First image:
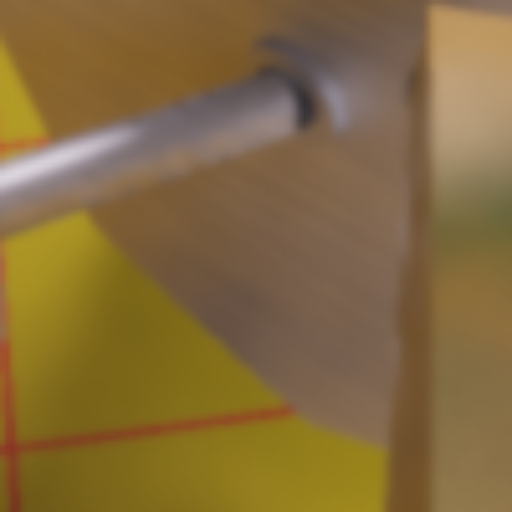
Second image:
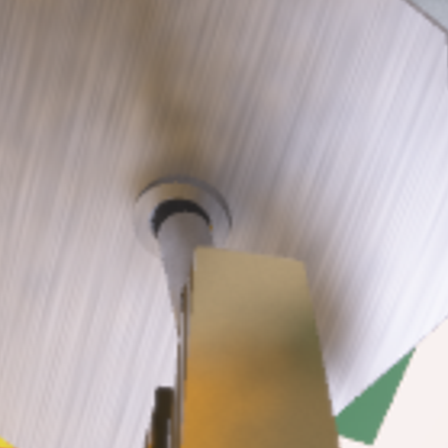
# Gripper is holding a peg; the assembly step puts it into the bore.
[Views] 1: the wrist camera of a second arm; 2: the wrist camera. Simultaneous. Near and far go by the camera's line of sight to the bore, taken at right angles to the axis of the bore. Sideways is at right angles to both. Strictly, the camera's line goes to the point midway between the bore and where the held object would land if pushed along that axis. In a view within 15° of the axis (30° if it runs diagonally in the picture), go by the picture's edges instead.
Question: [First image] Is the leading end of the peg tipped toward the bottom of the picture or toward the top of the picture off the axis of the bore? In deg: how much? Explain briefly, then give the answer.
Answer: Leading end at (282, 101)
20 mm back along its center line: (113, 161)
If it were straight, that would be at (151, 224)
The difference has a component of 71.8 px toward the top of the picture
At about 10.53 px/mm, that's 71.8 / 10.53 = 6.8 mm
Its back end leans asin(6.8 / 20) = 20° that way, so its leading end points toward the bottom of the picture
Final answer: 20 degrees down

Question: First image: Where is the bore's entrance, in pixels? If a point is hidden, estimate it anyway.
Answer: (285, 99)

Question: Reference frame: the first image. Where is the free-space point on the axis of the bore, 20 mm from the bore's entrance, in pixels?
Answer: (155, 220)

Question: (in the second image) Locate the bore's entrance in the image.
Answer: (180, 225)

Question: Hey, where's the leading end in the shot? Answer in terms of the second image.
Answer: (183, 234)

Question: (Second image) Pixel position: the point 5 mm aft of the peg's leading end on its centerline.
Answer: (187, 248)

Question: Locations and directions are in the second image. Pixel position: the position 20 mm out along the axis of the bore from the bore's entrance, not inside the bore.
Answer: (148, 315)

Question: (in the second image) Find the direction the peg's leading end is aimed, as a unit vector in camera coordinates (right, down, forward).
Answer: [-0.08, -0.26, 0.96]

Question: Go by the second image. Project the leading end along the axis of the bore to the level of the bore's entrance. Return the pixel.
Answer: (185, 230)

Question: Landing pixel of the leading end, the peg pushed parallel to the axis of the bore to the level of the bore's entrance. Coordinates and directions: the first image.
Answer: (288, 96)

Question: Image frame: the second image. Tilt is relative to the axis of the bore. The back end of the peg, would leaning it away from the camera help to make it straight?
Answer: Yes

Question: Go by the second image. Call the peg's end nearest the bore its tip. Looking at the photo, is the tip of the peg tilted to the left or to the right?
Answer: To the left.

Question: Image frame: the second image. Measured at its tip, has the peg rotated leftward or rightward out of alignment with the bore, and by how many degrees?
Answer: Leftward, 12°
